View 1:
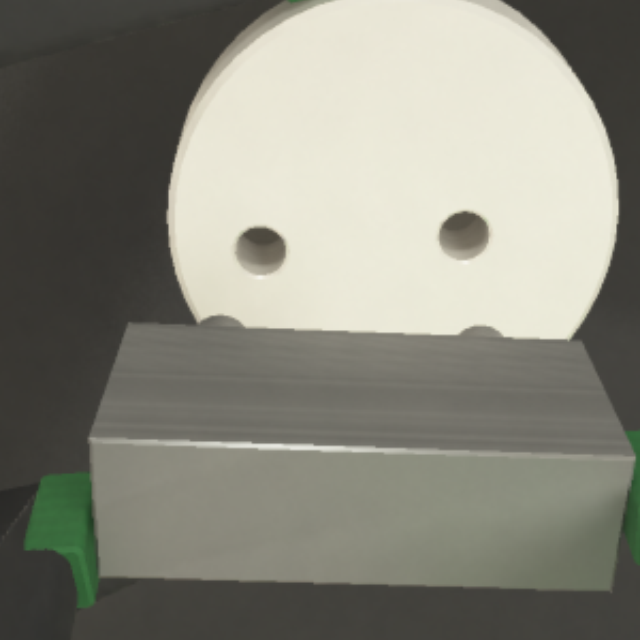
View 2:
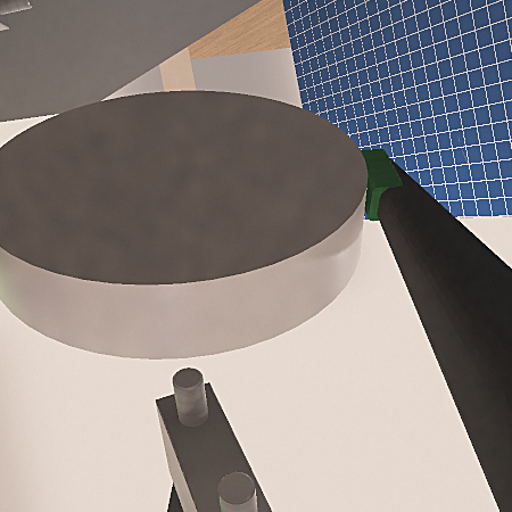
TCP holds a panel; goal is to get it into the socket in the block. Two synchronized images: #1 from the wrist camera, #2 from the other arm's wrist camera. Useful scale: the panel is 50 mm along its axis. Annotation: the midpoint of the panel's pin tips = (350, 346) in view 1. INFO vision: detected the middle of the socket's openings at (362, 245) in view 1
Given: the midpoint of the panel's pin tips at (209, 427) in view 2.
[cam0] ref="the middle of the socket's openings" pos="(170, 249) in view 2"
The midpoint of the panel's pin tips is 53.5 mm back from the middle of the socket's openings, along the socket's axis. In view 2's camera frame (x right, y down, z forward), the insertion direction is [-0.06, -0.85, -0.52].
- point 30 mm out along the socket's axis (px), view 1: (370, 314)
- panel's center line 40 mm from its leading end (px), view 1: (358, 478)
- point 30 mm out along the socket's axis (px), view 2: (178, 353)
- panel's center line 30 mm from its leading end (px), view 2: (220, 500)
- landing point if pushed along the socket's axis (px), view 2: (200, 254)
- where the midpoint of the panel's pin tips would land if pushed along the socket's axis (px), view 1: (340, 214)
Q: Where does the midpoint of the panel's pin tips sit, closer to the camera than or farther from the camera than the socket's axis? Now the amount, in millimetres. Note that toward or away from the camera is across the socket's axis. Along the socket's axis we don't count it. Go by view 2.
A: closer, 3 mm
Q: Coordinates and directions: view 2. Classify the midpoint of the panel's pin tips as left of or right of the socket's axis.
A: right
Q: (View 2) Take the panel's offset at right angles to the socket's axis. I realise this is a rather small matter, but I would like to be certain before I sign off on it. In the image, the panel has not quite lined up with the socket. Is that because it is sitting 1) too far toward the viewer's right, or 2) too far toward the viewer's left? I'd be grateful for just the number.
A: 1
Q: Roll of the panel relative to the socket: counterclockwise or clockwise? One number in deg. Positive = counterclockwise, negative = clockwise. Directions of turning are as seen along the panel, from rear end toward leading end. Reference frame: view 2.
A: -7
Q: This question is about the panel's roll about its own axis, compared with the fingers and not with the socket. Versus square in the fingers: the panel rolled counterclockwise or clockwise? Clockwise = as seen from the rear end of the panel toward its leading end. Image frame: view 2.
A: clockwise
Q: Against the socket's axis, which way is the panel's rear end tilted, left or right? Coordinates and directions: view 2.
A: right
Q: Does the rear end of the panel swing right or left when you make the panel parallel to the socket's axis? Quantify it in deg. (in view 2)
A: left, 4°
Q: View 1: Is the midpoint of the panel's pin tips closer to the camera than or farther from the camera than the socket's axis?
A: closer
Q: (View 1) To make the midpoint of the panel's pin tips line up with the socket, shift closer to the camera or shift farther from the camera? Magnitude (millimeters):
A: farther, 6 mm
